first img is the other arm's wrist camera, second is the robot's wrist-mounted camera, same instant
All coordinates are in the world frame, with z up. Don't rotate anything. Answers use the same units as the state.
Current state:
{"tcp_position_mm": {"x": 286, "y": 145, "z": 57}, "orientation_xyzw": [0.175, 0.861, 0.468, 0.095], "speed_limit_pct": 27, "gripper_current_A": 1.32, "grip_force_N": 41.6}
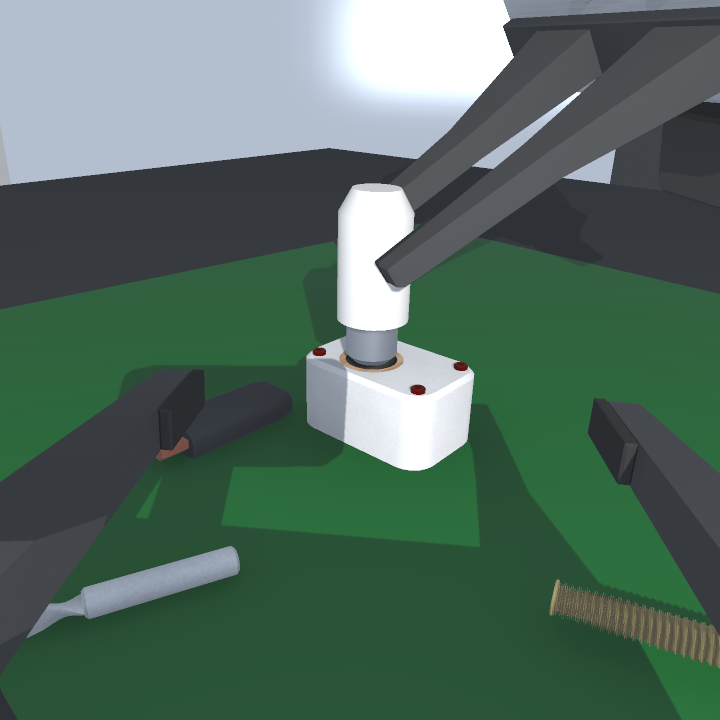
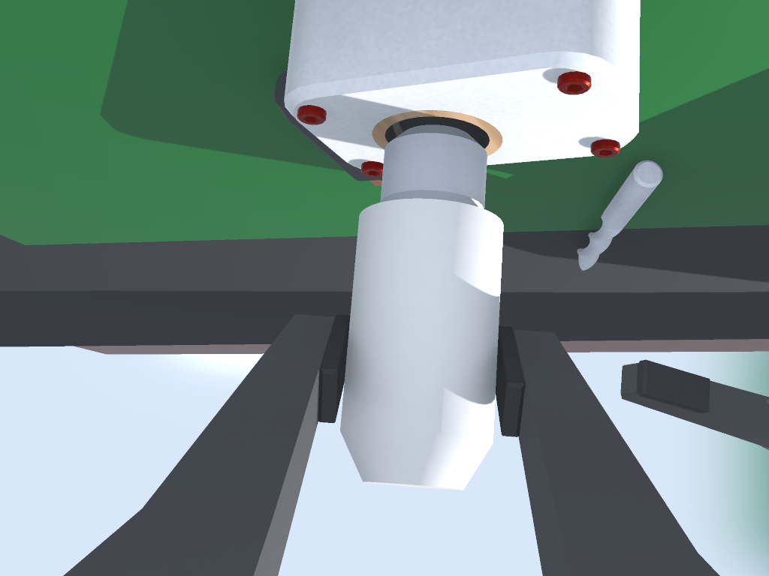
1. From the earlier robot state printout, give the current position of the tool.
{"x": 286, "y": 145, "z": 57}
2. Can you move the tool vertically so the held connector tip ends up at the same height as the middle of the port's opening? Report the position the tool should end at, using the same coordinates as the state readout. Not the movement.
{"x": 286, "y": 145, "z": 57}
